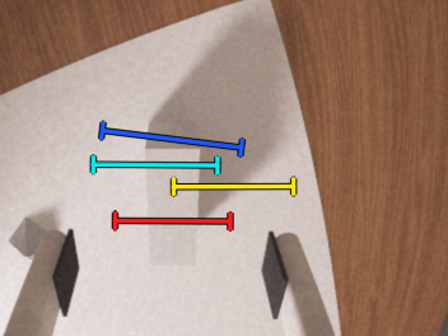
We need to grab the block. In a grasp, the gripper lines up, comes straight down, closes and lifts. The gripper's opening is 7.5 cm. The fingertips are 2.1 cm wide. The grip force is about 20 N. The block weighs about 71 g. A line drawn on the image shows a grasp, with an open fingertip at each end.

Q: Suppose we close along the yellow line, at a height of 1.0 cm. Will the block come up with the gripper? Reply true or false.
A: false
